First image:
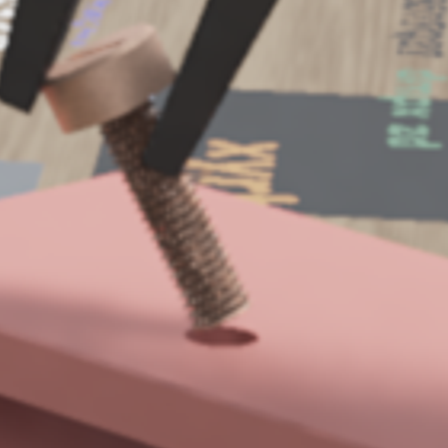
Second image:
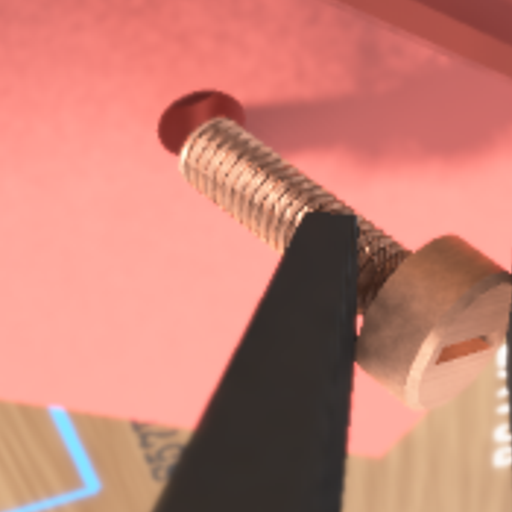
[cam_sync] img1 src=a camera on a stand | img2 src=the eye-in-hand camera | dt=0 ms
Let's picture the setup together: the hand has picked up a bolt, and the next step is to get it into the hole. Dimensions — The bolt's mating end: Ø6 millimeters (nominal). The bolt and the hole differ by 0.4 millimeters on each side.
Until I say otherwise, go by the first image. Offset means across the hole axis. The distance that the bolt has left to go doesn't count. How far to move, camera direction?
1.1 mm toward the camera.

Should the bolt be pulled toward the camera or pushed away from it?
pulled

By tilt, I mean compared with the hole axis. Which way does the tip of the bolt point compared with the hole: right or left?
Right

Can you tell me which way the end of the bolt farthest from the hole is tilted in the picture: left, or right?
Left

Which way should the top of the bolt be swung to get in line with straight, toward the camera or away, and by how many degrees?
Toward the camera, 4°

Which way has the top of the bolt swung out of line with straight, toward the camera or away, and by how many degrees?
Away from the camera, 4°

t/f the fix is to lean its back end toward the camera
true
